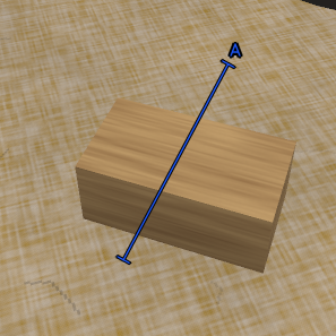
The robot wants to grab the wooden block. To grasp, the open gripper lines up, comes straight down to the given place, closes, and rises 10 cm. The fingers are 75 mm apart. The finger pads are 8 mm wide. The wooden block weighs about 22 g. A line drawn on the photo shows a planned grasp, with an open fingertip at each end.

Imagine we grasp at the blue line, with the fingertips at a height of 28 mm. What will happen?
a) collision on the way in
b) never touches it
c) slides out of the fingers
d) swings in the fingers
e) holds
b
